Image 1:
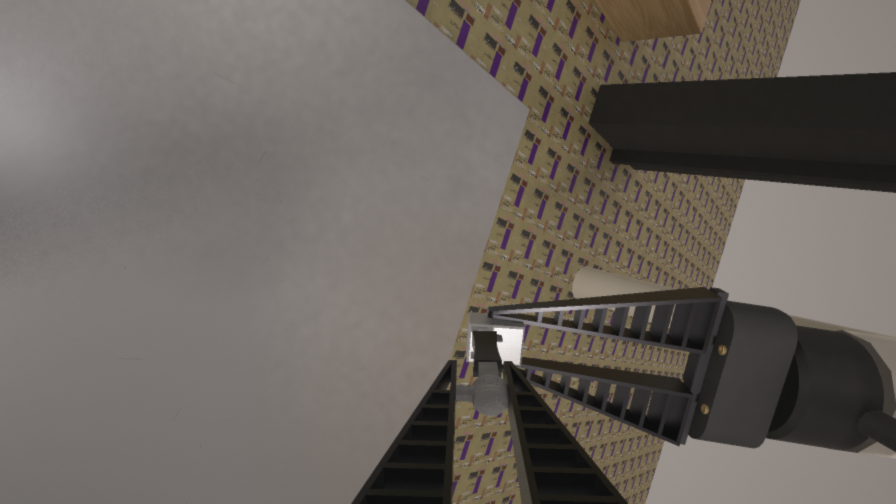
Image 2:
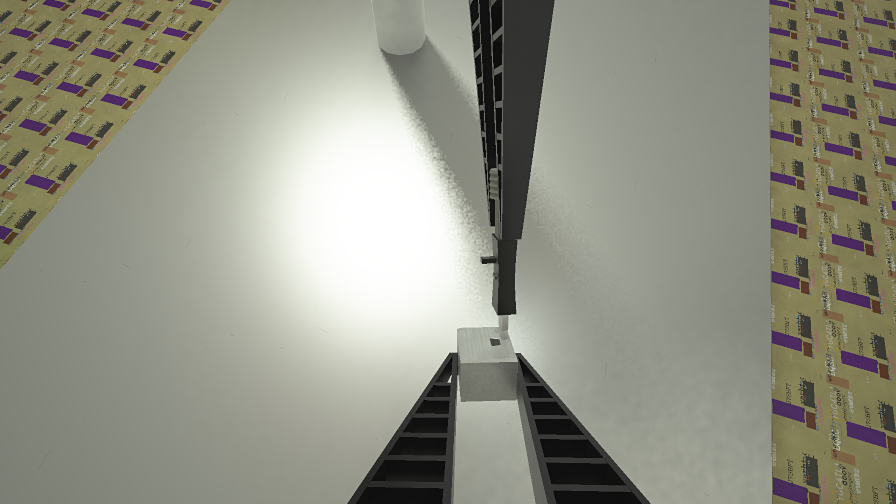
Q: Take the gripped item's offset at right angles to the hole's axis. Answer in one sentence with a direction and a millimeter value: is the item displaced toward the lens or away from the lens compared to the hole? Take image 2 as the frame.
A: It is displaced 7.8 mm away from the lens.
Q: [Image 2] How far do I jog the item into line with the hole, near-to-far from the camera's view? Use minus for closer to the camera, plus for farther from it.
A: -7.8 mm
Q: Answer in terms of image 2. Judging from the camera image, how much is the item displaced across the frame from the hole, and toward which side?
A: 3.2 mm toward the right
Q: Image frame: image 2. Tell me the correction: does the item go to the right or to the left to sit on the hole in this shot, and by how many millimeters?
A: To the left, 3.2 millimeters
